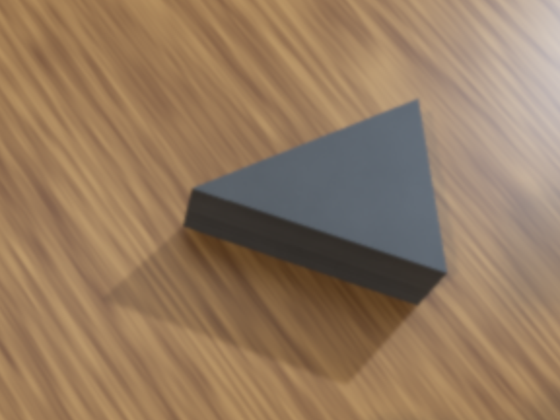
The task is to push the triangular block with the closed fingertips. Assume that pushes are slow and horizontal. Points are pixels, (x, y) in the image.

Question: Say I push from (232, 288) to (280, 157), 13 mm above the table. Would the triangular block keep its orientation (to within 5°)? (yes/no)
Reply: no
